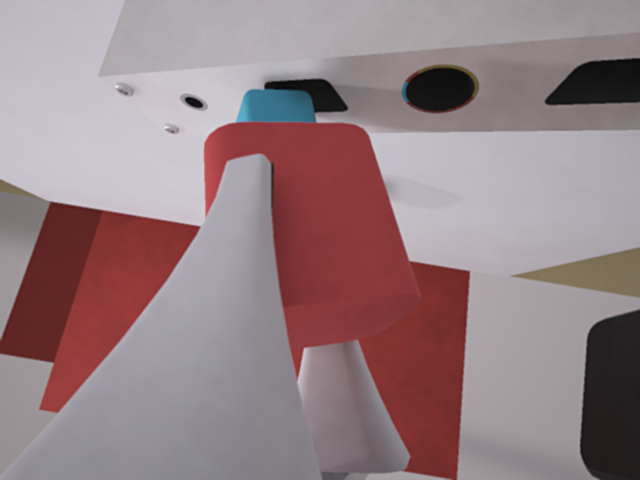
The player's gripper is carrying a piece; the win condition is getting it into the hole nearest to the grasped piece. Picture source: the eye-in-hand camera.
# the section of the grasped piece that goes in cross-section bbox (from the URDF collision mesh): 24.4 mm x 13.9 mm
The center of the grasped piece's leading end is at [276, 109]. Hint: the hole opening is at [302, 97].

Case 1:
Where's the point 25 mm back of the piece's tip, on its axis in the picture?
[287, 176]

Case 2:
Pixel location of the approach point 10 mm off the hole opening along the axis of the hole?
[296, 127]

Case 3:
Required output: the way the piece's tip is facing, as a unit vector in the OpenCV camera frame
[-0.17, -0.87, 0.45]

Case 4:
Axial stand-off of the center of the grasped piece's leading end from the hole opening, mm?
4.1 mm

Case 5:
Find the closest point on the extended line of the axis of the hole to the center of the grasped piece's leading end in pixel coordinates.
[299, 109]

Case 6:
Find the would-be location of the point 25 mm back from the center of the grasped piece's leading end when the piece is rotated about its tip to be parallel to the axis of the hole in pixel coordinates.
[259, 187]

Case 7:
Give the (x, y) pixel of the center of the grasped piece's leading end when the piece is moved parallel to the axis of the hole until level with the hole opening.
[279, 96]

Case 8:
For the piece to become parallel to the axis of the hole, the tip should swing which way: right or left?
right

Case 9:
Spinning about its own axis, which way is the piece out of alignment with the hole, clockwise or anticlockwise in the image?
It's out clockwise.

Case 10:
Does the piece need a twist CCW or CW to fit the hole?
It needs a 27° twist CCW.

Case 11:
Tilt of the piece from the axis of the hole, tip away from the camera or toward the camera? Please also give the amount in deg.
18° away

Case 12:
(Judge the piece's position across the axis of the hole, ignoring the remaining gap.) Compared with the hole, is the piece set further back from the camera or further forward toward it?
Further back

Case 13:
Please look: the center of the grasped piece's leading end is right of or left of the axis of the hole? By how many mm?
6.7 mm left

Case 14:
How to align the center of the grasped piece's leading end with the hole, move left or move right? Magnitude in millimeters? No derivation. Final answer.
6.7 mm right

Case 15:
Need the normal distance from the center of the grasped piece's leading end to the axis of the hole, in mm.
7.2
